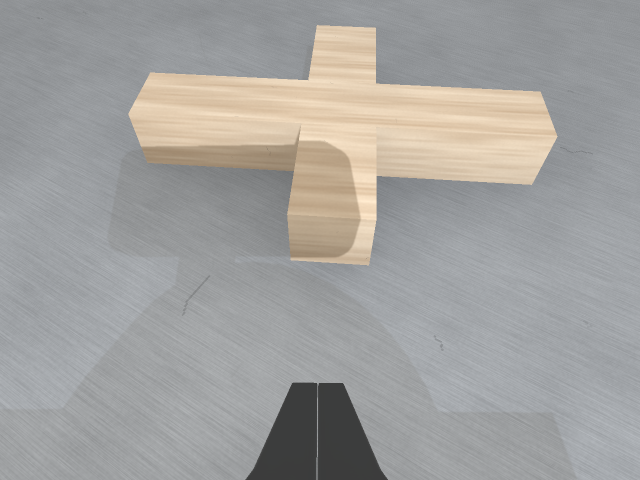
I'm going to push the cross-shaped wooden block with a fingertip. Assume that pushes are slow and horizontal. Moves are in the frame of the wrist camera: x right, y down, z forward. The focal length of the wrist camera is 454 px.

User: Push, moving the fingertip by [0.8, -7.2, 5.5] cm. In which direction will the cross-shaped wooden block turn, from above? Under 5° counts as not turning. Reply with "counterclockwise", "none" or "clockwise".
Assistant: none
